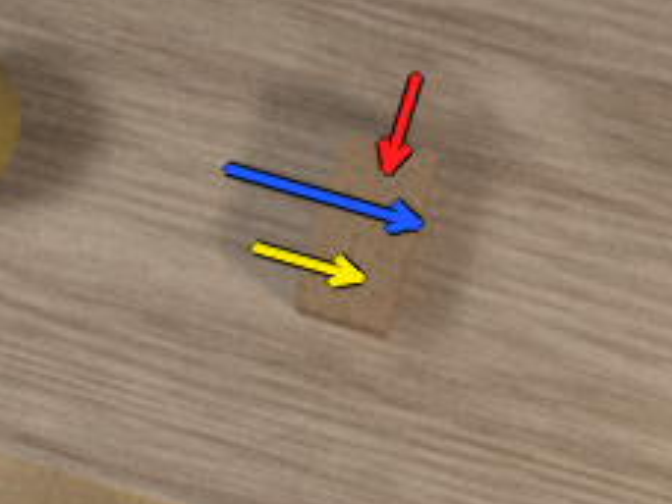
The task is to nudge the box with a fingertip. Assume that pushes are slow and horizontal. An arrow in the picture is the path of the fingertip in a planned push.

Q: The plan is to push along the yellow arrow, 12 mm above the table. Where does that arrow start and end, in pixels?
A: From [256, 247] to [358, 277]

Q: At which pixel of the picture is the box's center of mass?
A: [366, 236]

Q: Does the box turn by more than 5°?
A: Yes
